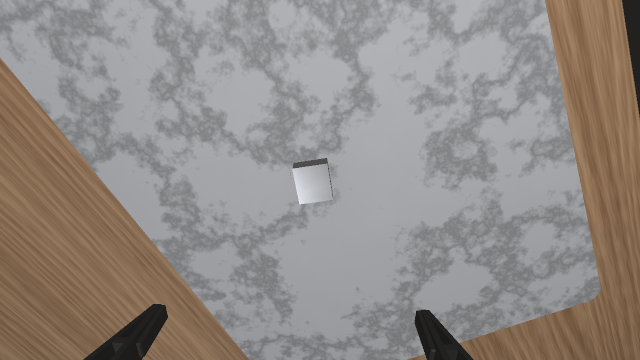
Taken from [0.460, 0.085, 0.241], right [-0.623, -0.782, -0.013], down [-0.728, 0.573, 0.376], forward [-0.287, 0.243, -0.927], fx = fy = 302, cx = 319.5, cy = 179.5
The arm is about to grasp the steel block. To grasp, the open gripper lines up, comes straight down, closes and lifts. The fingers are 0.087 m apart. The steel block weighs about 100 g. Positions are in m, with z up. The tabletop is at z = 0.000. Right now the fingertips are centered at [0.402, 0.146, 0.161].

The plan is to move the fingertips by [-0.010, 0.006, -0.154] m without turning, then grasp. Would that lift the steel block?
Yes

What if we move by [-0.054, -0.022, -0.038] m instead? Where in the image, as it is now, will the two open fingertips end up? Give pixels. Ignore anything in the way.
[315, 295] and [488, 299]

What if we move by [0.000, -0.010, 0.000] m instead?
[185, 297] and [439, 302]

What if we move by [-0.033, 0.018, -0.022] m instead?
[218, 335] and [405, 339]
